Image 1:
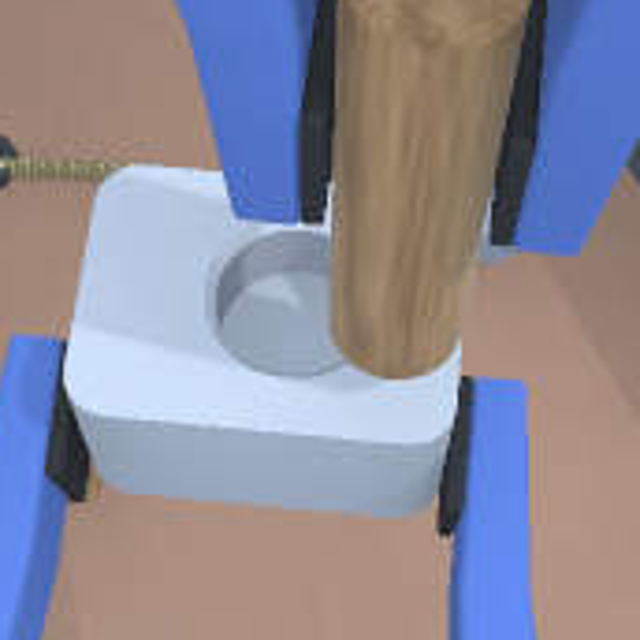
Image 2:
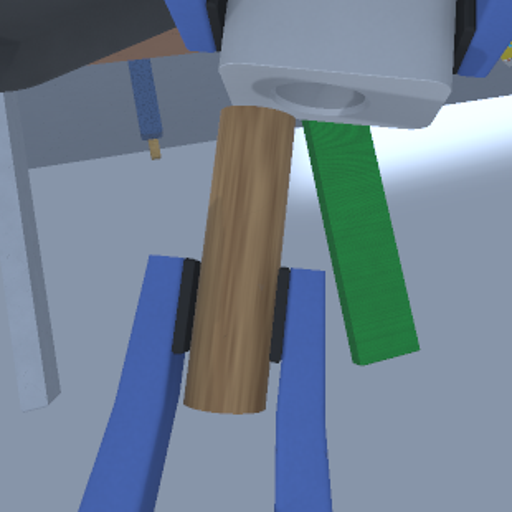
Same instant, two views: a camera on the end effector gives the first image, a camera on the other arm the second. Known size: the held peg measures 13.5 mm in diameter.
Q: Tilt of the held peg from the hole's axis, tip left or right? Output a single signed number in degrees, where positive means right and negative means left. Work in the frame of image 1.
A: 0
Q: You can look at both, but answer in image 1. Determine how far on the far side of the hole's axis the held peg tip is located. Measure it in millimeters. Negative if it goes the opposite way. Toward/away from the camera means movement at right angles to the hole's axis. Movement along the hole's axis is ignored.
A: -5.2
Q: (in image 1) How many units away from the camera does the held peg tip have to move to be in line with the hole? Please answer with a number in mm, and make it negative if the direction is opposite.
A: 5.2
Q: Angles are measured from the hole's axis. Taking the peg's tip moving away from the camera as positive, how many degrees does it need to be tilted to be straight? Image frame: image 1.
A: 2°
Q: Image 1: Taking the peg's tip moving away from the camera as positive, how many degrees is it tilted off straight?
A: -2°
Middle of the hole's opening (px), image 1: (295, 295)
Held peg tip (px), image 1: (395, 319)
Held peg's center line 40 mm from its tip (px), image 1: (425, 63)
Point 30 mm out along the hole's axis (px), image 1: (291, 131)
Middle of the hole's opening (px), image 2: (319, 100)
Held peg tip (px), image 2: (258, 116)
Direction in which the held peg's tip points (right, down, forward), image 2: [0.09, -0.98, 0.19]
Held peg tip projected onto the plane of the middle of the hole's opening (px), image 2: (261, 86)
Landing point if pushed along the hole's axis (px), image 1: (393, 343)
